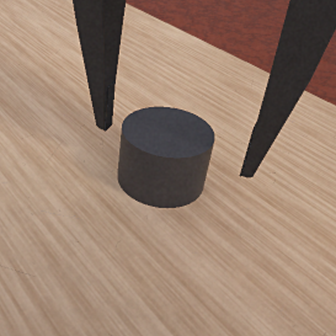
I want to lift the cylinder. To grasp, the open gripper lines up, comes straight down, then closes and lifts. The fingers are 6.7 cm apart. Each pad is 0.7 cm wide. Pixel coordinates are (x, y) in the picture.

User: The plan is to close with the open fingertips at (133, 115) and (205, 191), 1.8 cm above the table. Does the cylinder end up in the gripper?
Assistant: Yes.
